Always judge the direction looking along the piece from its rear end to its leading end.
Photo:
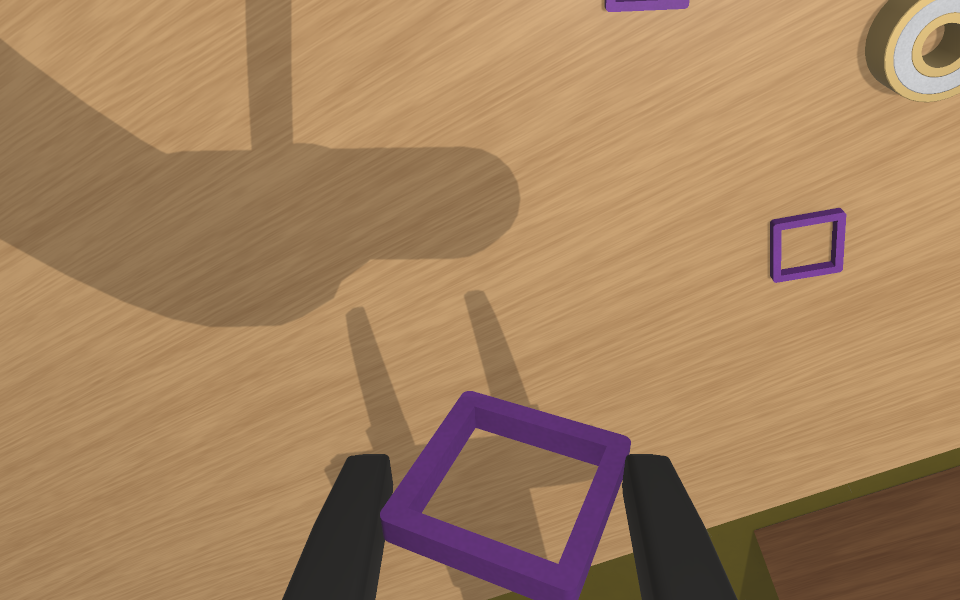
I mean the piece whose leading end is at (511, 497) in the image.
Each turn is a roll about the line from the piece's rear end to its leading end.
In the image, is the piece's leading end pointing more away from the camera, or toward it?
away
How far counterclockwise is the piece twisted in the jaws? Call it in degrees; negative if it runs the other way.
-23
